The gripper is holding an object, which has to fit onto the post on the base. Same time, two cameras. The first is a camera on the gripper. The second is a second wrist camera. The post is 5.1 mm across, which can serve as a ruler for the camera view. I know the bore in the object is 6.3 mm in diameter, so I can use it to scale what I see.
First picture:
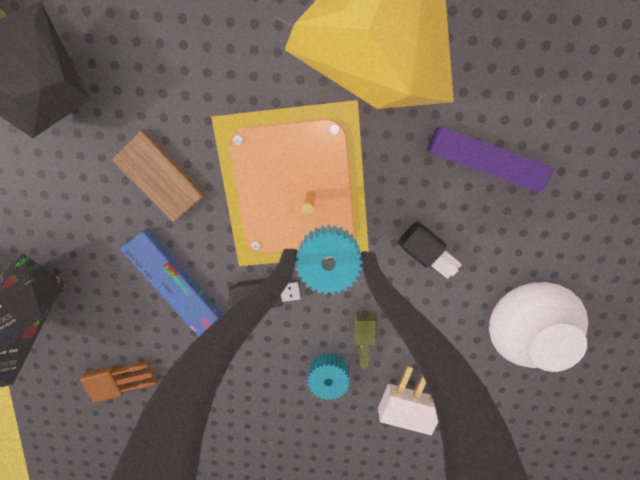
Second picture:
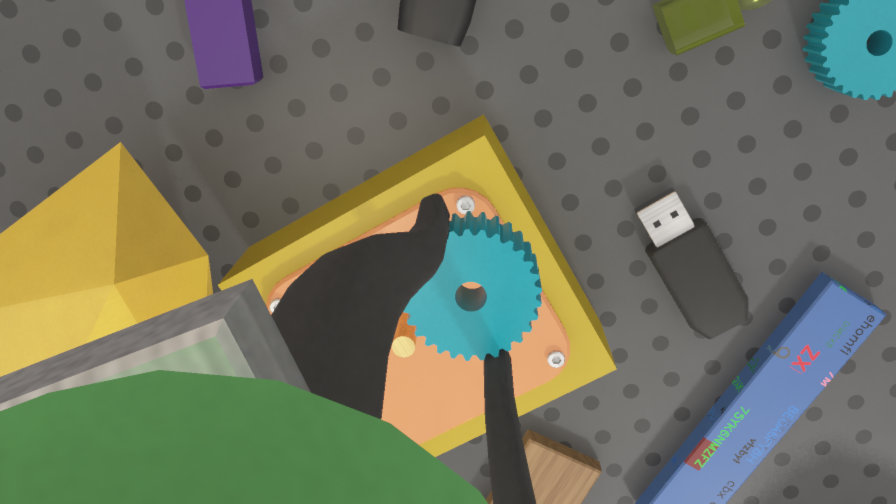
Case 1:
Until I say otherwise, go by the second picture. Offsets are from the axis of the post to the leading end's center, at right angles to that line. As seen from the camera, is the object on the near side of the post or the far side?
near
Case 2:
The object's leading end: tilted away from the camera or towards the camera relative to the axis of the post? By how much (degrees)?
0°
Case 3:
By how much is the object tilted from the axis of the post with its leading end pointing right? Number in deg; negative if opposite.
1
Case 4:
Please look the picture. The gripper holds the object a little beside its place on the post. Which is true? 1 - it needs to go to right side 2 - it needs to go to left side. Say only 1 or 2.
2
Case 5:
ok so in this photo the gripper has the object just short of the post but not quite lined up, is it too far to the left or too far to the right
too far to the right
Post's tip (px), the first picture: [307, 209]
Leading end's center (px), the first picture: [329, 254]
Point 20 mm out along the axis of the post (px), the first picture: [303, 221]
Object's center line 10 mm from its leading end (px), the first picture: [328, 262]
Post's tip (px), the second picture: [403, 346]
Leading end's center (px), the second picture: [472, 274]
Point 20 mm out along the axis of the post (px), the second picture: [394, 390]
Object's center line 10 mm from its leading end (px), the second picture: [471, 292]
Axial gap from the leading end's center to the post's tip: 0 mm
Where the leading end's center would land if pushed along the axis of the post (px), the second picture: [472, 274]
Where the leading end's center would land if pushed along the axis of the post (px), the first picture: [329, 253]
